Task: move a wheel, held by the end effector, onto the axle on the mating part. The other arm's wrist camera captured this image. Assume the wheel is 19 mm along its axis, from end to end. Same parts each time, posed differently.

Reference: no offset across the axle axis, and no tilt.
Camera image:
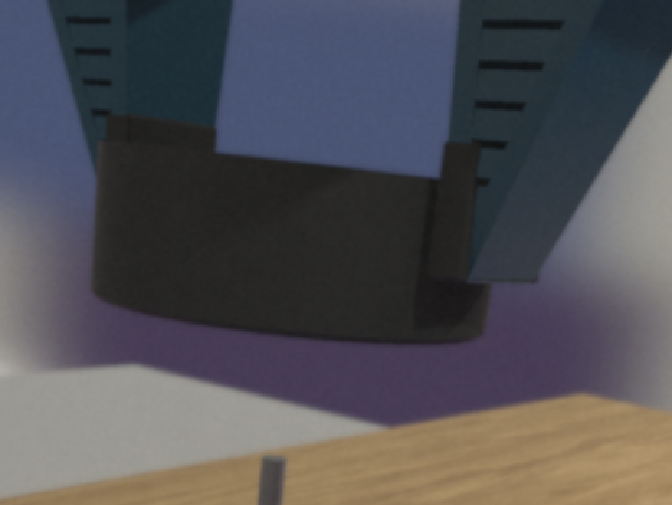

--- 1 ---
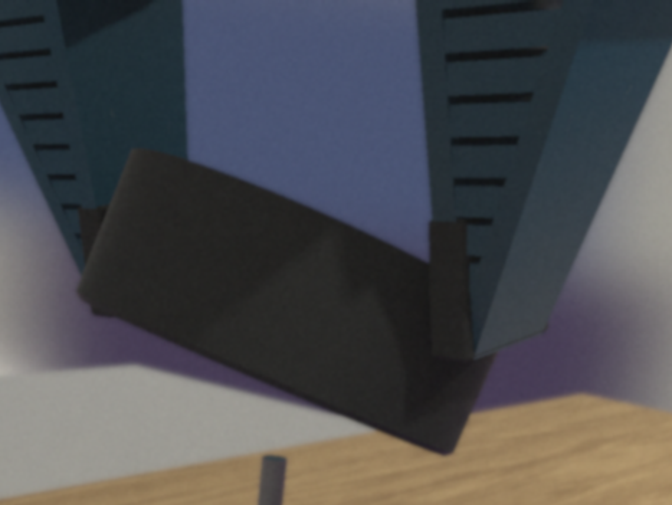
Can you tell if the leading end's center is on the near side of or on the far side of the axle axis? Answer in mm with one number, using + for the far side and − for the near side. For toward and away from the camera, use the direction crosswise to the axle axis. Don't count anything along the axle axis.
-7.2
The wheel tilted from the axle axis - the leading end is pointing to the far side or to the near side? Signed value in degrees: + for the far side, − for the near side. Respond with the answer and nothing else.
-8
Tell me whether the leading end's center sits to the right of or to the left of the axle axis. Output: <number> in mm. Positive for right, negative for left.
-2.2

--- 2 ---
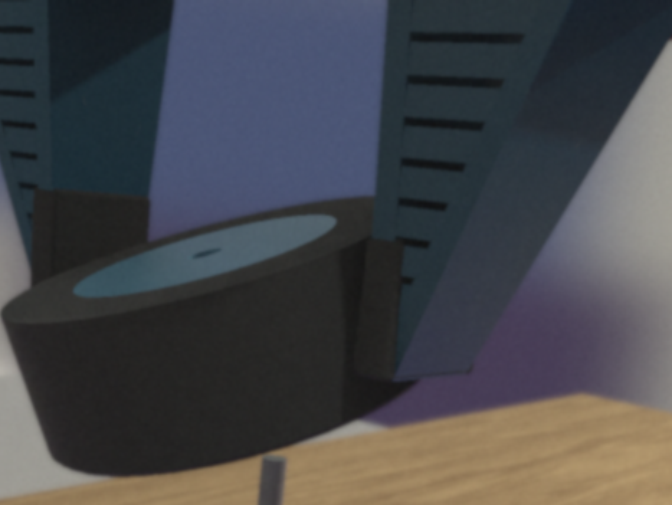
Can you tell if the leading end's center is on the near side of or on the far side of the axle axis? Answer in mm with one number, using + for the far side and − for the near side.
-5.9
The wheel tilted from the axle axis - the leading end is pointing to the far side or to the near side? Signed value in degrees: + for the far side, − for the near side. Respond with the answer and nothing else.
7
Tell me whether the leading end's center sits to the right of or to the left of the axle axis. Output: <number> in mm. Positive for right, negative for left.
-4.8

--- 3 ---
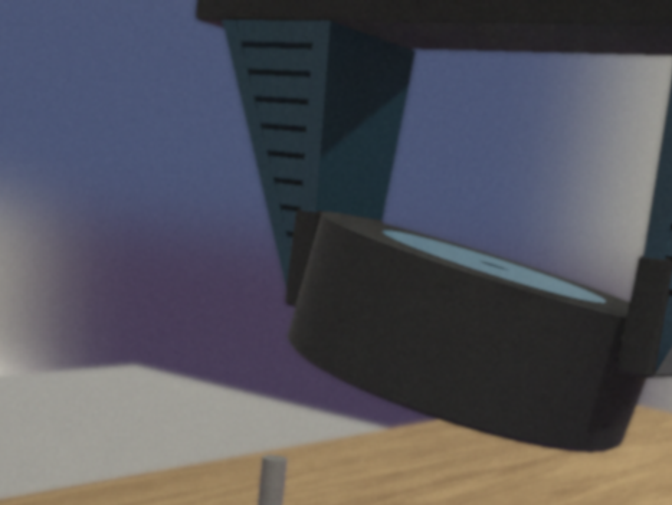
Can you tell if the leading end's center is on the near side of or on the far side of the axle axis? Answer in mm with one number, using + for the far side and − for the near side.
18.1
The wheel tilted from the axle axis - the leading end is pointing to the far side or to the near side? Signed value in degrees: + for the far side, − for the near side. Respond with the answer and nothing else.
2
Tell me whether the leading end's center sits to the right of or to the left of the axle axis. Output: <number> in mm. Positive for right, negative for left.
24.3

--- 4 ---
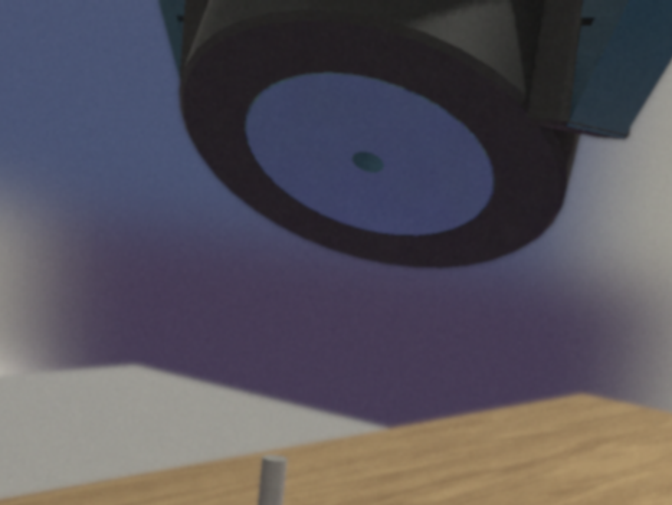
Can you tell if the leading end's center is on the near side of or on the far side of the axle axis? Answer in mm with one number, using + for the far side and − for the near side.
2.9
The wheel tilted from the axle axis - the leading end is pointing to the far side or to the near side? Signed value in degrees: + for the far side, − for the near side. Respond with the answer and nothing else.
-32
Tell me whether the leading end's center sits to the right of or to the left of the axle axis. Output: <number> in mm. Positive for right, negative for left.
8.2

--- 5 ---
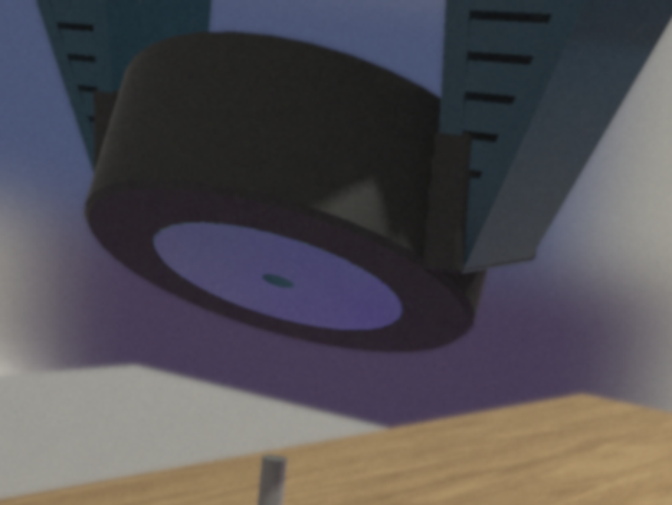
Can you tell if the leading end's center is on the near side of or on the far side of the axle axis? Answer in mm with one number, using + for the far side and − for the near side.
-1.9
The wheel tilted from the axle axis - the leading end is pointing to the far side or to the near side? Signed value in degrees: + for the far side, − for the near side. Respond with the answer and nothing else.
-23
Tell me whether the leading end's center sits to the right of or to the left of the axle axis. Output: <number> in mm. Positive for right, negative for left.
-1.9
